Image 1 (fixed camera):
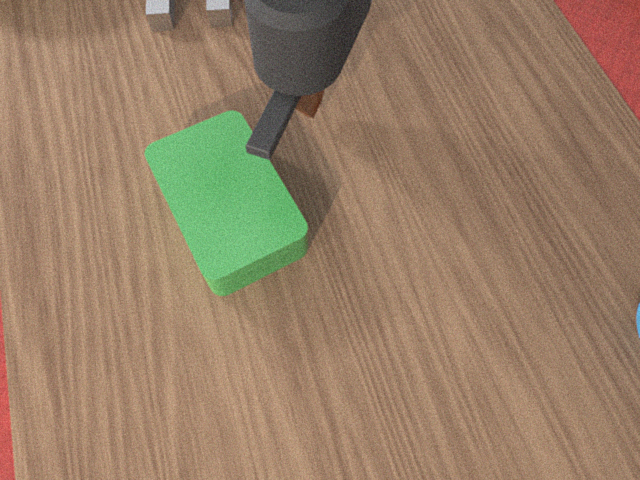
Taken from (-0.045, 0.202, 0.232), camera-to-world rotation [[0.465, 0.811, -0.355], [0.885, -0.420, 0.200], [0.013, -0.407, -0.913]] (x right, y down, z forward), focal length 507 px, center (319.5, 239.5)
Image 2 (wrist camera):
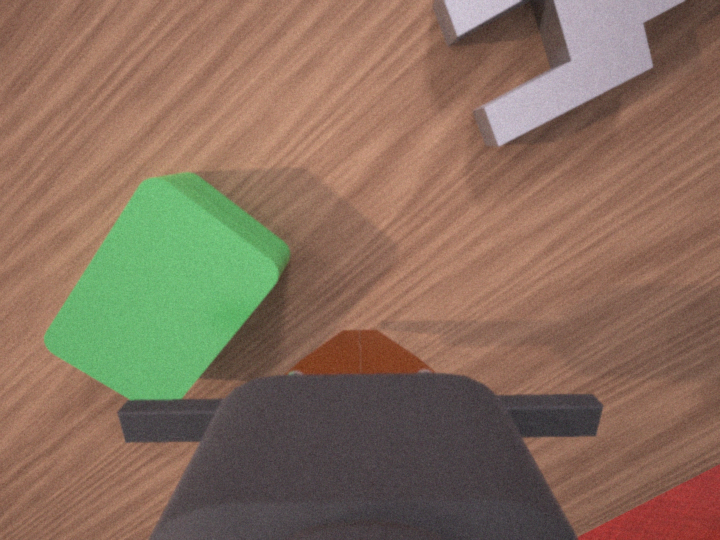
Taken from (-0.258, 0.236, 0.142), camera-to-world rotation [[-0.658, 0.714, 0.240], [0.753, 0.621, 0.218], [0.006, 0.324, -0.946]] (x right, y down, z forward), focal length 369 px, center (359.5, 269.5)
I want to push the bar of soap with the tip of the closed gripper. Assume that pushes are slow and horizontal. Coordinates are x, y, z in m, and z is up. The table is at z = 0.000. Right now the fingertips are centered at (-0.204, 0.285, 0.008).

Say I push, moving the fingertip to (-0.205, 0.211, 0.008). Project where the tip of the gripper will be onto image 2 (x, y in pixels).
(208, 210)

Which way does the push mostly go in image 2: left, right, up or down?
left

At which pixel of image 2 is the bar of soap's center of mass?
(173, 296)

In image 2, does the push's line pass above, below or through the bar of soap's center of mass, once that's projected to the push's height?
Above it

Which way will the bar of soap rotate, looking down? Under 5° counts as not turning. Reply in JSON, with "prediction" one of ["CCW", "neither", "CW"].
{"prediction": "CCW"}
